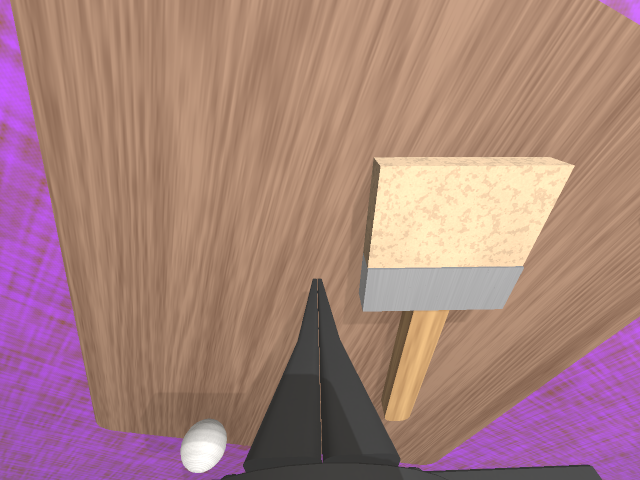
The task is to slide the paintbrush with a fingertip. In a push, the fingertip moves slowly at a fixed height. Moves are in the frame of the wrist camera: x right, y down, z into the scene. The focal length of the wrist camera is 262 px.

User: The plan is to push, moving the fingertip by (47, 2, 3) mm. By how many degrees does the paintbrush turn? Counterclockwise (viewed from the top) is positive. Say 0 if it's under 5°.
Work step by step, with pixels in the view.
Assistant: The push goes from (317, 290) to (412, 293).
In the view, it goes mostly right.
The center of mass is at (429, 294).
The push's line passes through the center of mass.
Pushing right, through the center of mass, slides it with almost no turn.
Answer: 0
